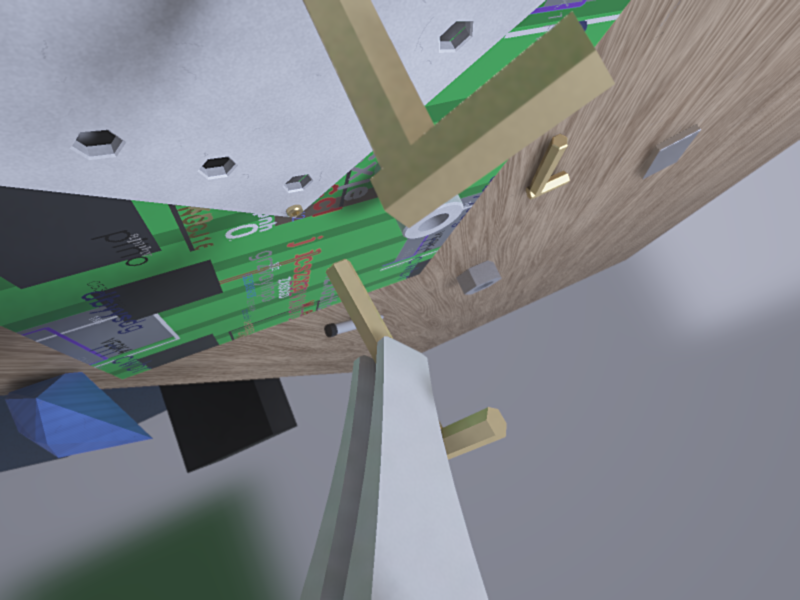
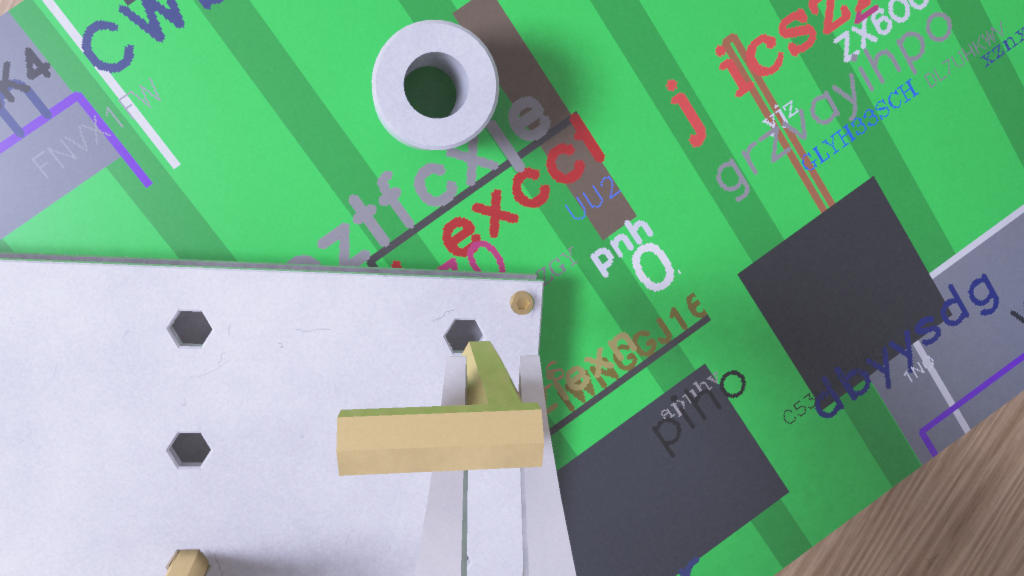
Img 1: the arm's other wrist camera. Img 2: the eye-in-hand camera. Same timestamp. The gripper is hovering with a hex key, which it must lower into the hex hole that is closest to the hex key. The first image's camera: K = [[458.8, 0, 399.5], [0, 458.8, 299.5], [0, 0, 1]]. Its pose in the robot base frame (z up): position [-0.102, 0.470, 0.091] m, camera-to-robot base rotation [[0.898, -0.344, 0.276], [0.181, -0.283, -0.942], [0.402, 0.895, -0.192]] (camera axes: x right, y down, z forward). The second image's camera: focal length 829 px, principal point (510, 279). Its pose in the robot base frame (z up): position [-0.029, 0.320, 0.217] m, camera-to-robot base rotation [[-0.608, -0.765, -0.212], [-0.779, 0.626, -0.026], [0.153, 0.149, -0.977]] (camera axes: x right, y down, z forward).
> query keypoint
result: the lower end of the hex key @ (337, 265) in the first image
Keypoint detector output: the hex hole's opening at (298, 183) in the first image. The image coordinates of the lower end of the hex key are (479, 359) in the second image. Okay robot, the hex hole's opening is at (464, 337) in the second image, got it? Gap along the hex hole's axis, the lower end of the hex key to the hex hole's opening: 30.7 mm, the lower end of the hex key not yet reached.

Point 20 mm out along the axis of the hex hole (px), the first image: (320, 236)
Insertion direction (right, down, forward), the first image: [-0.40, -0.90, 0.19]
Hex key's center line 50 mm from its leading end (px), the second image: (498, 411)
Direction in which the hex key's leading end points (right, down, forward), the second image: [-0.09, -0.07, 0.99]
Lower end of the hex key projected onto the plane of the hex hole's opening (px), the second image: (465, 329)
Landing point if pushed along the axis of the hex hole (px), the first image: (302, 184)
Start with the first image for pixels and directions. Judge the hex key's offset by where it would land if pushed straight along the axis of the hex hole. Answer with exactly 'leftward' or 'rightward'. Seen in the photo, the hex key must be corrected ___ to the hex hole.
leftward
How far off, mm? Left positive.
-1.2 mm
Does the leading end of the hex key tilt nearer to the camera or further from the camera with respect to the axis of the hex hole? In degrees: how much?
Nearer, 1.4°
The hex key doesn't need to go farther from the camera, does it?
No, it doesn't.
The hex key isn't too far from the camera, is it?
Yes, it is.
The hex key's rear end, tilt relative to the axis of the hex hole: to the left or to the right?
Right
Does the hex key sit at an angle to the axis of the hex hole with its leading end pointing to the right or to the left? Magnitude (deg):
Left, 5.7°
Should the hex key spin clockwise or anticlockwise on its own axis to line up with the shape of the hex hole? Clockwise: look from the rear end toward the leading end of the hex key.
Clockwise
